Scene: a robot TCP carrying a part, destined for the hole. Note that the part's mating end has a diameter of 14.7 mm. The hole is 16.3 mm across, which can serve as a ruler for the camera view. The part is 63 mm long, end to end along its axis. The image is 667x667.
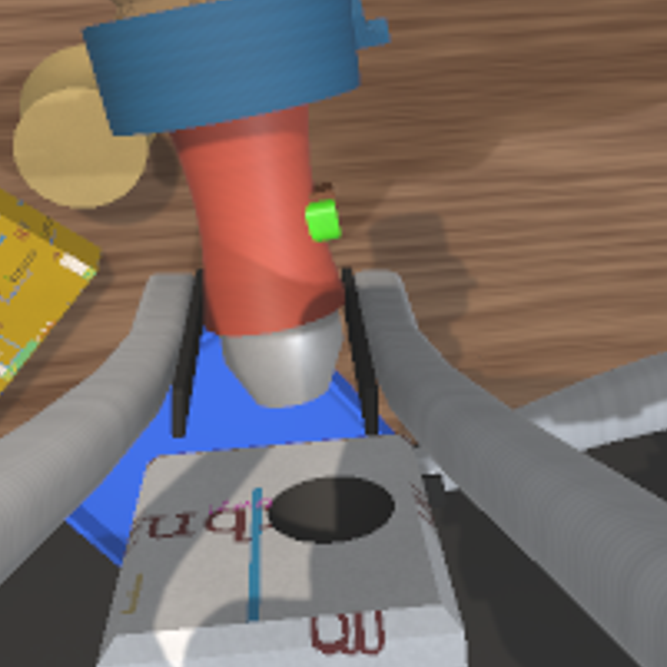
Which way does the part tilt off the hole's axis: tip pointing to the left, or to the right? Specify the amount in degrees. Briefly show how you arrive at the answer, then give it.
Tip at (292, 391)
30 mm back along its center line: (245, 149)
If it were straight, that would be at (271, 148)
The difference has a component of 26.5 px to the left
At about 8.39 px/mm, that's 26.5 / 8.39 = 3.2 mm
Its tail end leans asin(3.2 / 30) = 6° that way, so its tip points to the right
=> 6° right
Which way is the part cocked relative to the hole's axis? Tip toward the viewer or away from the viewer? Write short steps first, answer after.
If it were straight, the part would be seen about 67° from end-on
It's seen about 70° from end-on
Its tail end leans 70 - 67 = 3° away from the viewer, so its tip points toward the viewer
=> toward
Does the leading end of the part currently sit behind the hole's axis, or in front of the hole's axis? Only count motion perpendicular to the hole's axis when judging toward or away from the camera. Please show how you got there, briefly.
Tip at (292, 391), hole at (331, 507)
Gap along the axis ≈ 18.0 mm
Pushed straight in, it lands at (304, 533)
Its miss has a component of 23.2 px toward the viewer
Scale that way ≈ 4.27 px/mm
Offset = 23.2 / 4.27 = 5.4 mm
=> in front
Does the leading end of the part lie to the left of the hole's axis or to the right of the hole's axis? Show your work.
Tip at (292, 391), hole at (331, 507)
Gap along the axis ≈ 18.0 mm
Pushed straight in, it lands at (304, 533)
Its miss has a component of 28.5 px to the left
Scale that way ≈ 7.99 px/mm
Offset = 28.5 / 7.99 = 3.6 mm
=> left
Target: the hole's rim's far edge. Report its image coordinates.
(327, 476)
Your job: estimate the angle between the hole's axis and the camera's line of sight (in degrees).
61
